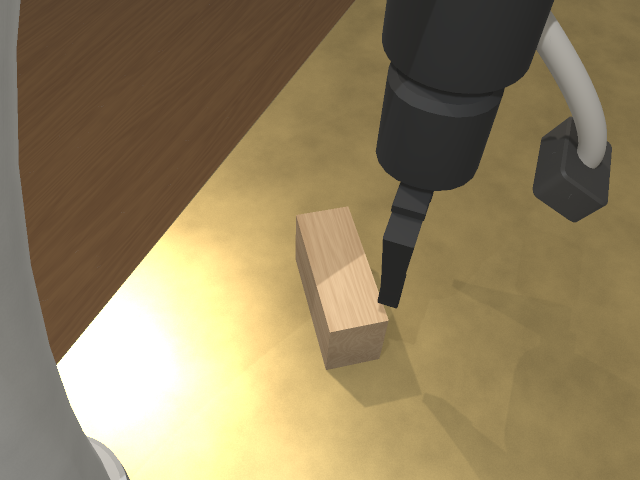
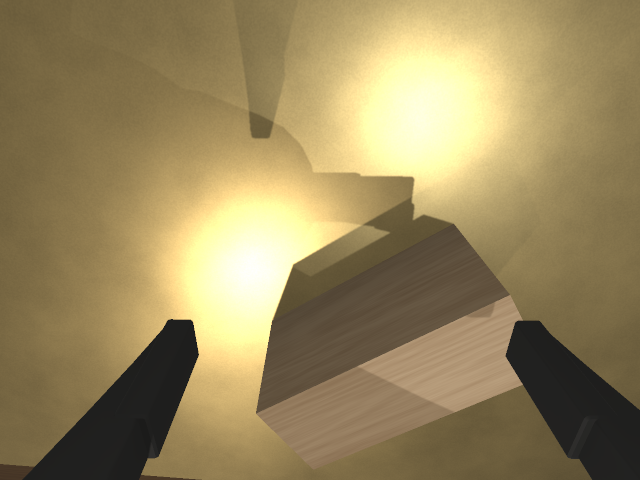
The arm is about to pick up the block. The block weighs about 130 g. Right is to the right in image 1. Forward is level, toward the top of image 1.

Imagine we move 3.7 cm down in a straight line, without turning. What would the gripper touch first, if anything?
The block
